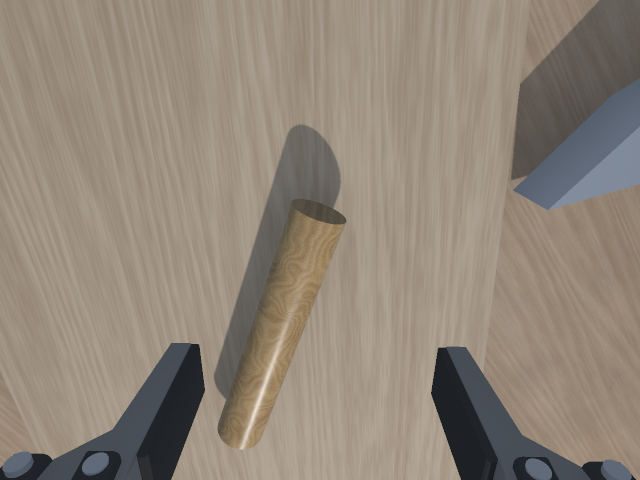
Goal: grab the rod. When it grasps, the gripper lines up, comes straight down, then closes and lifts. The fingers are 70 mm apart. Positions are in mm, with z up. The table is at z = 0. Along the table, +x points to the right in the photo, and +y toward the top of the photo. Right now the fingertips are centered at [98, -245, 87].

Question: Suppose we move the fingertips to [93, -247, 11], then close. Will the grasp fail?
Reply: No

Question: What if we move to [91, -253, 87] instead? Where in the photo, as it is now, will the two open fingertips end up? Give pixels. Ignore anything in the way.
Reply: [182, 387] and [408, 391]

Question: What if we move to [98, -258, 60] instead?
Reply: [227, 345] and [411, 348]

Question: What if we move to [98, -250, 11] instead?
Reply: [248, 270] and [391, 272]

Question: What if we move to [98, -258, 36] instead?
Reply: [239, 312] and [399, 314]
